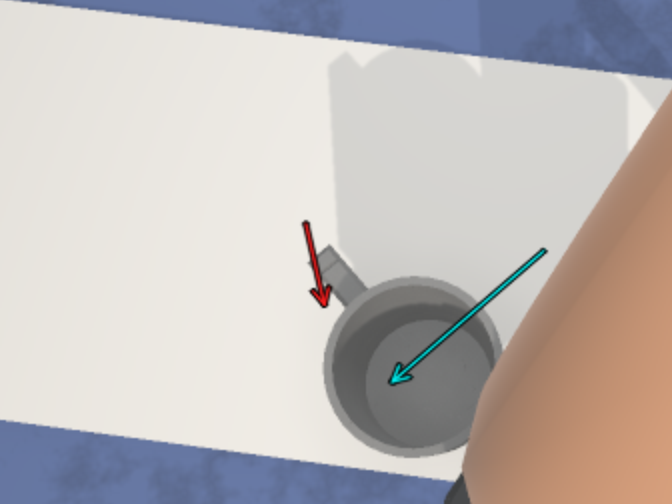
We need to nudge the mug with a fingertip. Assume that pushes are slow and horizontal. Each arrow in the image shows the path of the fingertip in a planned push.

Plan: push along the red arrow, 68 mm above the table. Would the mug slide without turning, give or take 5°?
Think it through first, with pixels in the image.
The push goes from (305, 223) to (324, 304).
In the image, it goes mostly down.
The center of mass is at (414, 365). Projected to the push's height, it's at (409, 360).
The push's line passes left of the center of mass.
Pushing down, left of the center of mass, turns it counterclockwise.
Answer: No.
